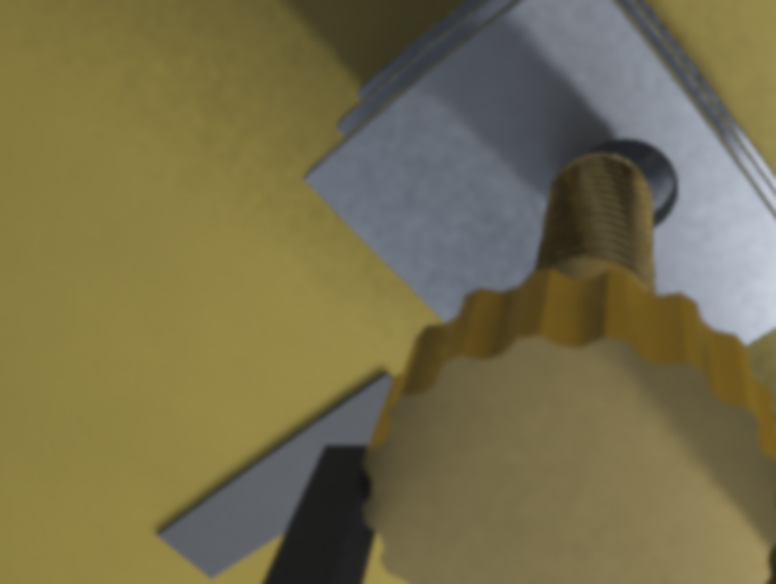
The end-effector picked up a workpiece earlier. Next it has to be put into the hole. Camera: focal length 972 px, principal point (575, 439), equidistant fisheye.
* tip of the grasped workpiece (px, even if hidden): (600, 199)
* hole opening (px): (624, 188)
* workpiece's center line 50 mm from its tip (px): (589, 330)
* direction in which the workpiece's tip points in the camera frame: [0.06, -0.60, 0.80]
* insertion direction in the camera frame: [0.00, -0.62, 0.78]
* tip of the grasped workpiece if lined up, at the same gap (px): (625, 198)
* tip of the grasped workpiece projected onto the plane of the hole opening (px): (600, 189)
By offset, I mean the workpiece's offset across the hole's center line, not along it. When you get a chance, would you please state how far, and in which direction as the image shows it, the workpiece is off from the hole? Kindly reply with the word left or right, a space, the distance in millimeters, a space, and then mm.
left 4.7 mm
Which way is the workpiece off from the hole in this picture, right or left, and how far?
Left, 4.7 mm
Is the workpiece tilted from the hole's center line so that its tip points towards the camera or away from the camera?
away
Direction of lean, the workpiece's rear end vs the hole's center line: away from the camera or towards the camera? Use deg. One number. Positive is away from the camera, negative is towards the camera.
-2
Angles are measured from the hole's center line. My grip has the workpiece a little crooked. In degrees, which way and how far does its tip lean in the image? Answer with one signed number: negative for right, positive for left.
-3°
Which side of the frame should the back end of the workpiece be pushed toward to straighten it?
Right
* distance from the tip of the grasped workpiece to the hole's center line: 4.7 mm
